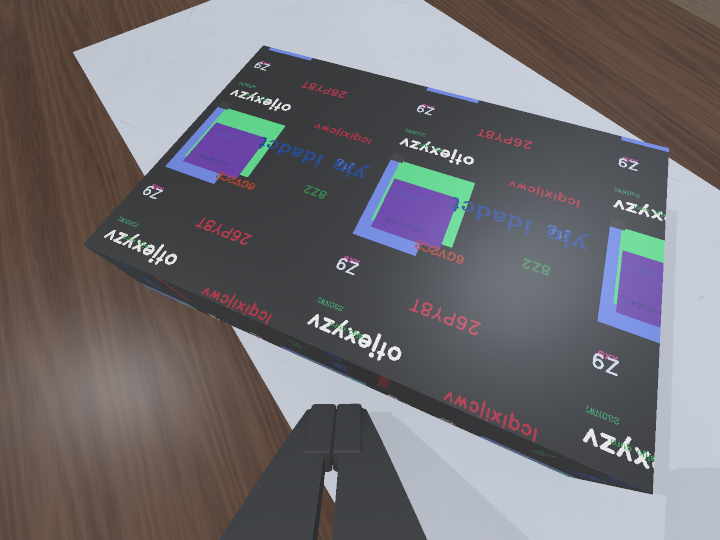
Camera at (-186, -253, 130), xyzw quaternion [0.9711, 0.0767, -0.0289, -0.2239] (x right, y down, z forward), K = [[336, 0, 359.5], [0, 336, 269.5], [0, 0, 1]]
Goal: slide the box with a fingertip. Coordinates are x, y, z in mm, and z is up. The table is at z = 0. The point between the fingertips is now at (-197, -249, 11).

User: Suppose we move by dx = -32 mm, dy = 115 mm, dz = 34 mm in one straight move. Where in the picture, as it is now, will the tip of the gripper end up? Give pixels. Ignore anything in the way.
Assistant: (304, 80)

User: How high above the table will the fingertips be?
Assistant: 45 mm

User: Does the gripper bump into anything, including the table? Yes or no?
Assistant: Yes

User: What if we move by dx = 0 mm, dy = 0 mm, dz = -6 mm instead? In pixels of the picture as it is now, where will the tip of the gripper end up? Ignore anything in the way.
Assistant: (338, 413)
